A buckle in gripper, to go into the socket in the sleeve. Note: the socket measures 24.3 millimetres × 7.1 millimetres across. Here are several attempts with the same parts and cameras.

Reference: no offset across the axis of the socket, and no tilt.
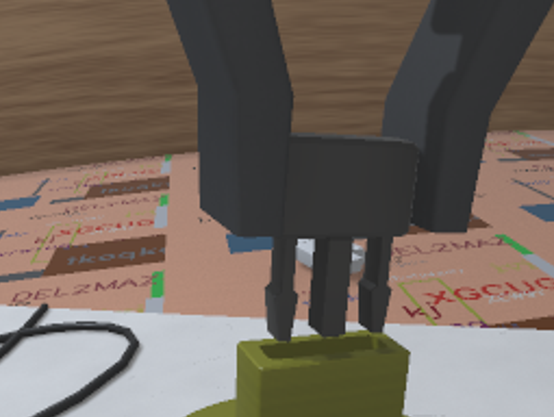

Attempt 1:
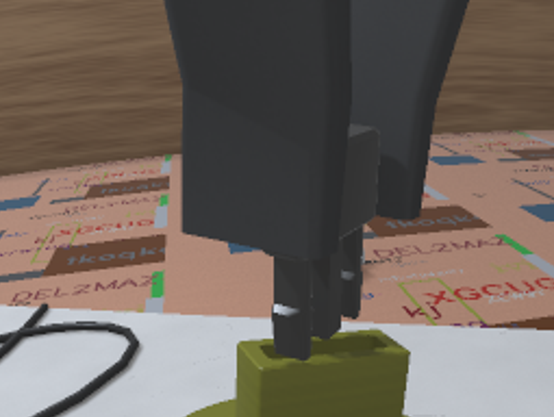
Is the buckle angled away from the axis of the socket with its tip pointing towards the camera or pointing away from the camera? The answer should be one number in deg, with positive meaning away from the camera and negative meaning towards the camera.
7
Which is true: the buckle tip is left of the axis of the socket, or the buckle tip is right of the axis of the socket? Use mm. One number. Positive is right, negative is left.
-1.2

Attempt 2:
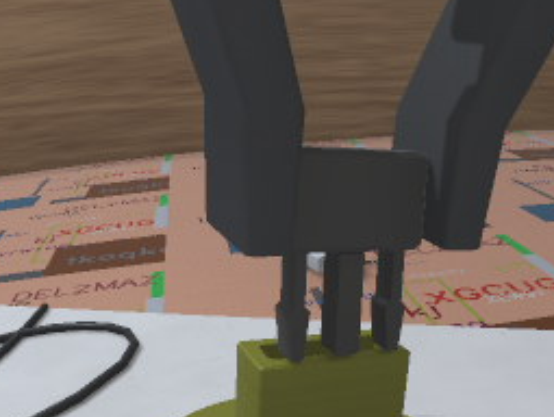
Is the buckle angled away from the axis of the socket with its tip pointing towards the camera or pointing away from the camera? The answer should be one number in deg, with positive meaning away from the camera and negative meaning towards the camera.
-4
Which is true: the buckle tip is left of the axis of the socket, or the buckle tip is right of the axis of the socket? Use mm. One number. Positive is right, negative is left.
2.7

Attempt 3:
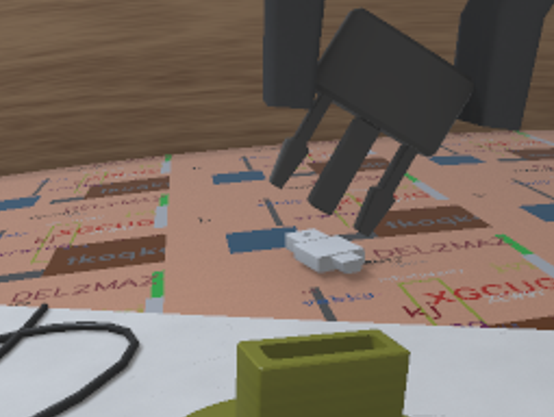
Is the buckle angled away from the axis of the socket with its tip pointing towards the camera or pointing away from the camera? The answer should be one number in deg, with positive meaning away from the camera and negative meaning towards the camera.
-8
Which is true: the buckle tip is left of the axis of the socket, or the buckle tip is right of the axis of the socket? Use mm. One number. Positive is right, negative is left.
-3.4

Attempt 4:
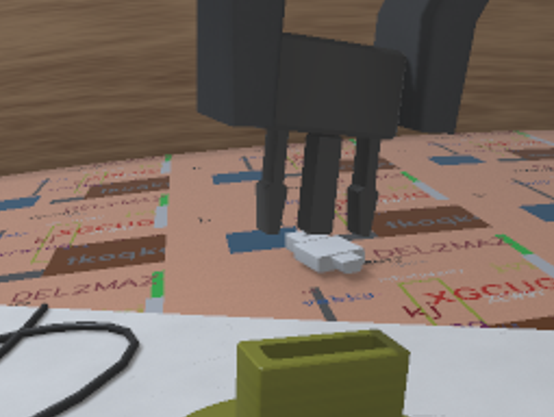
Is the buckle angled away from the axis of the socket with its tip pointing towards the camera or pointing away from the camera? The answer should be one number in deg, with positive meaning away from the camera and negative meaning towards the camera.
-3
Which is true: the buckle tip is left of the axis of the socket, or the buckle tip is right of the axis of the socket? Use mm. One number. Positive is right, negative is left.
-3.7

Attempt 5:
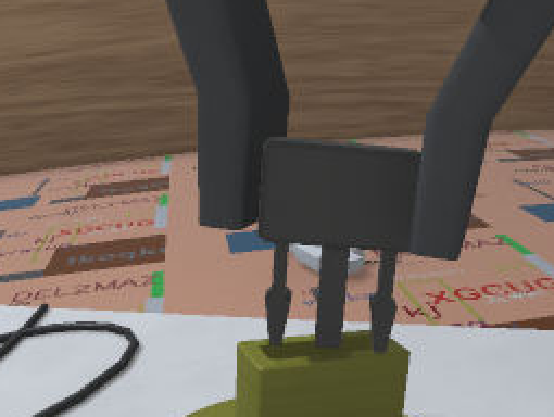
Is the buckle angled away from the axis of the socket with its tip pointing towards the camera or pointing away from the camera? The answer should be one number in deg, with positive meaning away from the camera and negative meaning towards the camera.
0
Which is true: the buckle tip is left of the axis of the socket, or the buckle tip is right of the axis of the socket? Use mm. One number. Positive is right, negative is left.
0.4

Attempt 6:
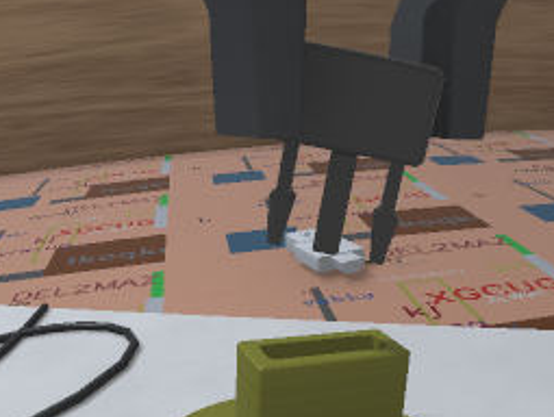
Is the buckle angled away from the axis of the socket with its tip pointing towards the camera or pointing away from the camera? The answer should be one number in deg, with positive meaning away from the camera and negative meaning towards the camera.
4
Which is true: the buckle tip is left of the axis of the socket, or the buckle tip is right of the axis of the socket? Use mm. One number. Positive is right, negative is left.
-1.3

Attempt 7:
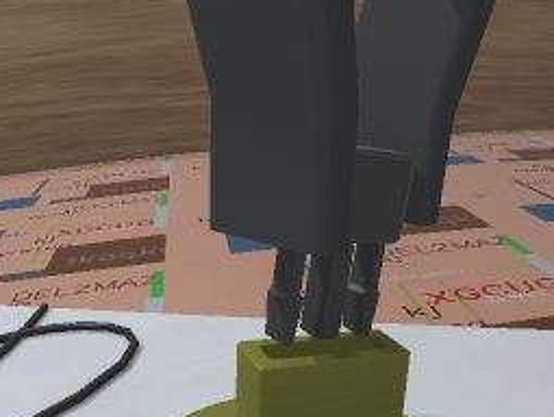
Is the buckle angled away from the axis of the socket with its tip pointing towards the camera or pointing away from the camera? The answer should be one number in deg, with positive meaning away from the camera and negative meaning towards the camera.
-2
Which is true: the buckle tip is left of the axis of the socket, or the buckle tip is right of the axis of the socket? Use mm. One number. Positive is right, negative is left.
-1.3
